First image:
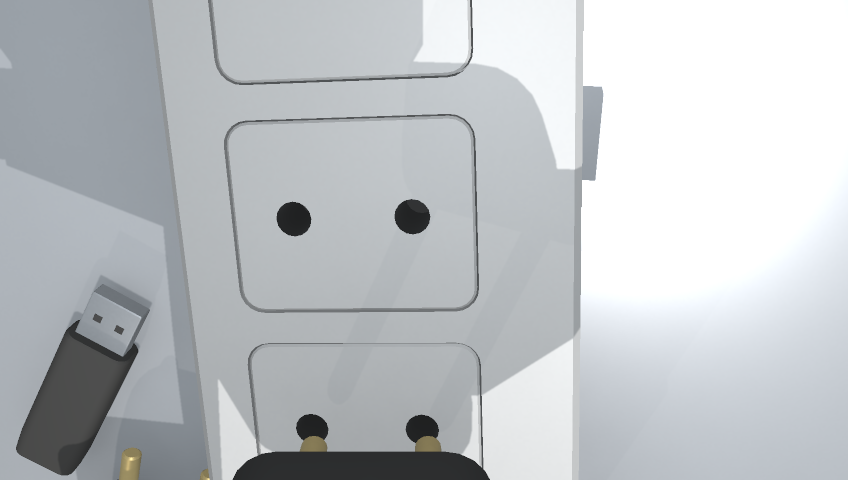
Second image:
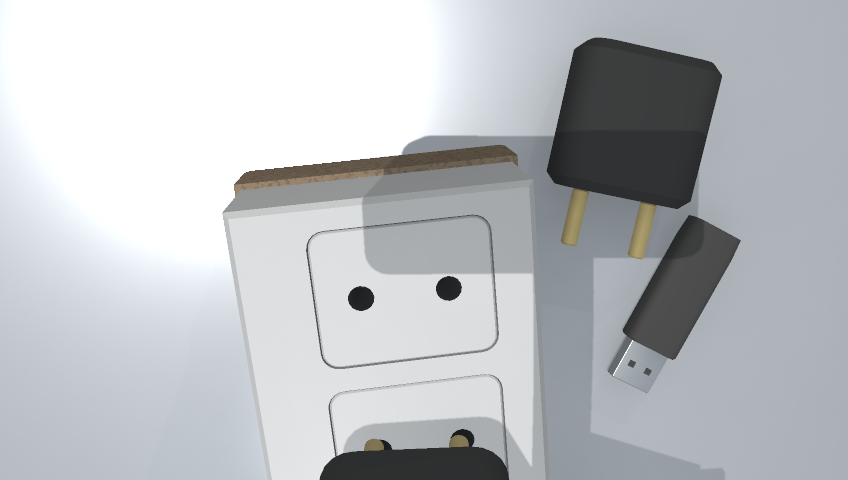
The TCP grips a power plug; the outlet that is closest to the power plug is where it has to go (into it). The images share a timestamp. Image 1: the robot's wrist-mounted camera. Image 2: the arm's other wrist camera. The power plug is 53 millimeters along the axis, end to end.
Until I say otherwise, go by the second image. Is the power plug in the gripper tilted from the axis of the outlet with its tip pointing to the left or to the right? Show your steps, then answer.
Tip at [416, 444]
10 mm back along its center line: [415, 469]
If it were straight, that would be at [419, 469]
The difference has a component of 4.2 px to the left
At about 4.73 px/mm, that's 4.2 / 4.73 = 0.9 mm
Its tail end leans asin(0.9 / 10) = 5° that way, so its tip points to the right
Final answer: Right
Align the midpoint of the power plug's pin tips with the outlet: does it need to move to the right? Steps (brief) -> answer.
Tip at [416, 444], outlet at [421, 445]
Gap along the axis ≈ 2.3 mm
Pushed straight in, it lands at [415, 438]
Its miss has a component of 4.5 px to the left
Scale that way ≈ 4.39 px/mm
Offset = 4.5 / 4.39 = 1.0 mm
Final answer: Yes
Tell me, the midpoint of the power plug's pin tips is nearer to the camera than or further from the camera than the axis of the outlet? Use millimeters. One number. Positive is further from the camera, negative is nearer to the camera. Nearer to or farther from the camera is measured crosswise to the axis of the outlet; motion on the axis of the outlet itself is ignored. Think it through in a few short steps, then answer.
The second image: tip at [416, 444], outlet at [421, 445]
The first image: tip at [371, 446], outlet at [366, 429]
Let g be the gap along the axis, d the offset away from the second image's camera, and s the offset to the right in the second image
s ≈ -1.0 mm
In the second image it looks -0.4 mm out along the axis: 0.52 g + 0.85 d = -0.4
In the first image it looks 2.3 mm out along the axis: 0.52 g - 0.8 d + 0.31 s = 2.3
Solving: g = 2.2 mm, d = -1.8 mm
Final answer: -1.8
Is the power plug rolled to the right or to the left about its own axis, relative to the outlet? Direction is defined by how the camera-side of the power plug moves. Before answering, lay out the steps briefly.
Across its tip, its midline runs from [365, 446] to [468, 442]
Matched to the outlet, that would run from [365, 448] to [467, 440]
So it's rolled about 2° to the right
Final answer: Right
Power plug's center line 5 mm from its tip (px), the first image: [369, 462]
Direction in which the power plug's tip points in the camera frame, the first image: [0.00, -0.25, 0.97]
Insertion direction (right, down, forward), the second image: [-0.08, -0.25, 0.96]
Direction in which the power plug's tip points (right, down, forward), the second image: [0.01, -0.26, 0.97]
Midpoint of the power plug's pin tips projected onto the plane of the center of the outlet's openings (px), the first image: [373, 438]
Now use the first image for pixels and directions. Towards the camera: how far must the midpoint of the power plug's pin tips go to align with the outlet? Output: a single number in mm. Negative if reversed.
1.3
